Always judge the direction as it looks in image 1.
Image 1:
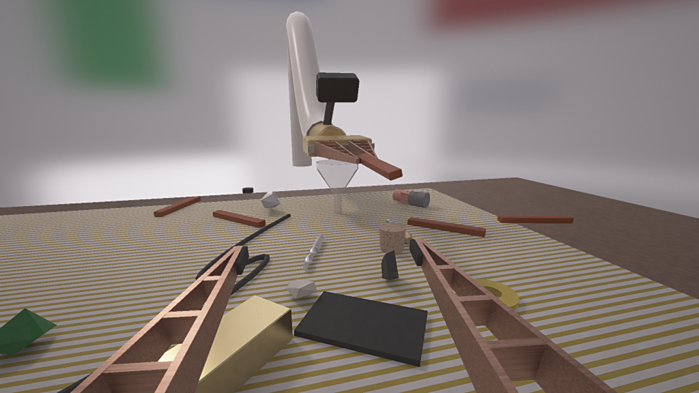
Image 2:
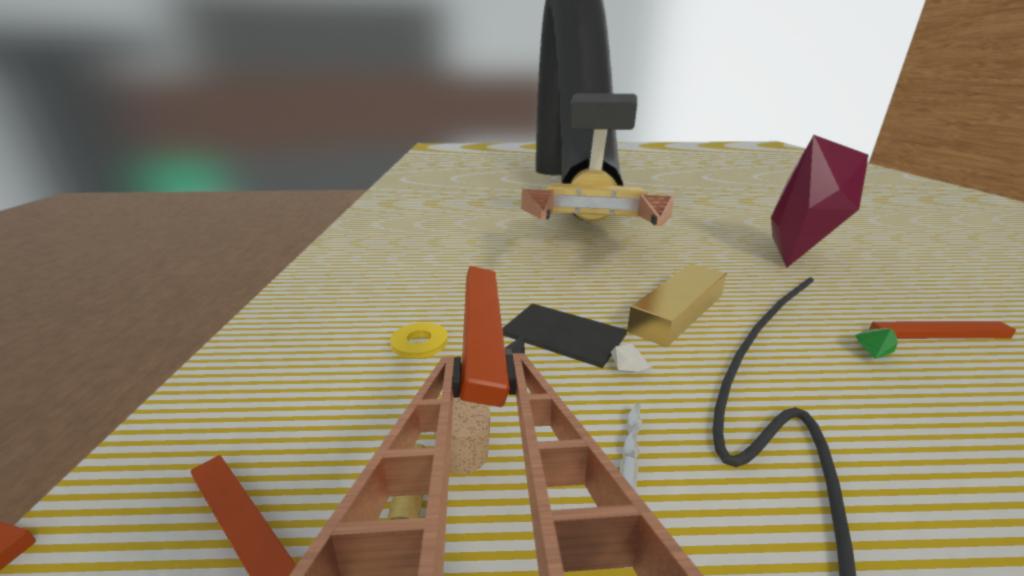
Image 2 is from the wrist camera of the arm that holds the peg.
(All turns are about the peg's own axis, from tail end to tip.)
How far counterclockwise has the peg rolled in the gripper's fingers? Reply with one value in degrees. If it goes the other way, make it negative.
15

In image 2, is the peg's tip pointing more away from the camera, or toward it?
Away
